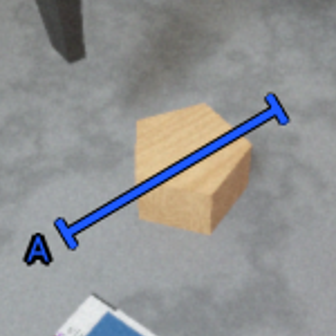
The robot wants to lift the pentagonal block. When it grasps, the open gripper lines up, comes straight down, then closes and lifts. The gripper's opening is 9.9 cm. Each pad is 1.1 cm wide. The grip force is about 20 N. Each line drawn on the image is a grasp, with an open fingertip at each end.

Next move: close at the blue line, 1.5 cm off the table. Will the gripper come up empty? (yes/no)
no
